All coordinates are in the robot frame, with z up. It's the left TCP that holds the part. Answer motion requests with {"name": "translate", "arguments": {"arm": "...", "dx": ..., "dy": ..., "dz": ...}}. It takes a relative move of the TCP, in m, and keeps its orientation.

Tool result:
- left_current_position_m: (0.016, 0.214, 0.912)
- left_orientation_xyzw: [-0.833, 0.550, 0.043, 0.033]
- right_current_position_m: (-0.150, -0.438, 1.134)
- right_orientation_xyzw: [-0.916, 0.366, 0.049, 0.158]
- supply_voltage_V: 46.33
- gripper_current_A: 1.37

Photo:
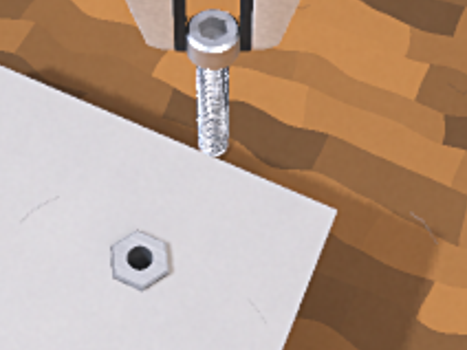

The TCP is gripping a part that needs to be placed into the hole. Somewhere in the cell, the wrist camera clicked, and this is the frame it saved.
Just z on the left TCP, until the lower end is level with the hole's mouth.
{"name": "translate", "arguments": {"arm": "left", "dx": 0.000, "dy": 0.000, "dz": -0.043}}
